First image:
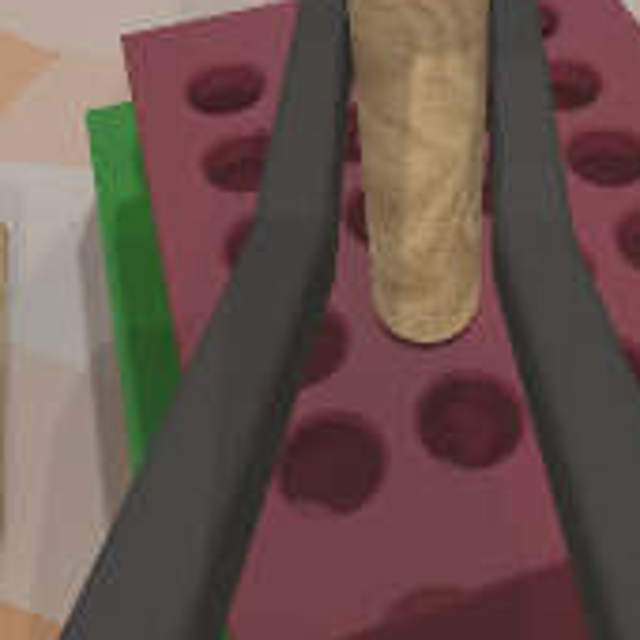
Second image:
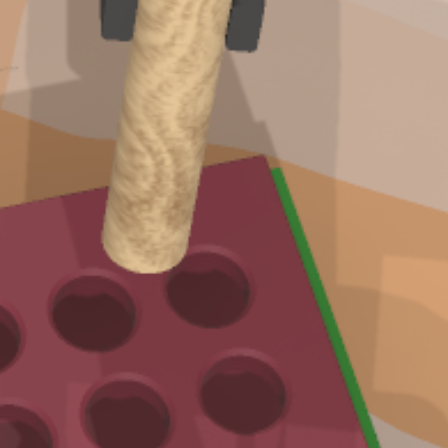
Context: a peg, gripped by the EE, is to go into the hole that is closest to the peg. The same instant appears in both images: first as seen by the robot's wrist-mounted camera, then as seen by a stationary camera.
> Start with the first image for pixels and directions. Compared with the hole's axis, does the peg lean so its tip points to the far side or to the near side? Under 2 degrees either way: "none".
far side

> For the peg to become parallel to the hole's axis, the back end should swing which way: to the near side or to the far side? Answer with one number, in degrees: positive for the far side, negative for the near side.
11.6
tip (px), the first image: [426, 291]
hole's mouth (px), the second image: [94, 310]
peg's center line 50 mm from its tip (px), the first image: [419, 43]

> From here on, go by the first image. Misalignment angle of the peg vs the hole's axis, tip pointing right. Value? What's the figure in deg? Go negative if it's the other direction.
-0.4
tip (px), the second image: [144, 240]
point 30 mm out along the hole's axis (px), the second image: [112, 223]

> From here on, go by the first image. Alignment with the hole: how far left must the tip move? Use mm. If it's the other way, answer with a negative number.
-6

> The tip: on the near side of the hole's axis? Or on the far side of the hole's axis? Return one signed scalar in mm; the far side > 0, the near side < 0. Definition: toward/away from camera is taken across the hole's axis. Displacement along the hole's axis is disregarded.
0
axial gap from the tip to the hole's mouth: 26 mm
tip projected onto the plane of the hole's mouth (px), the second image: [127, 314]
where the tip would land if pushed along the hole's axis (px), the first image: [430, 417]
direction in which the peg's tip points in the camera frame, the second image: [-0.04, 0.66, 0.75]
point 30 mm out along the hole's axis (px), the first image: [469, 269]
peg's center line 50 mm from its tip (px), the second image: [180, 22]
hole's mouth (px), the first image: [470, 417]
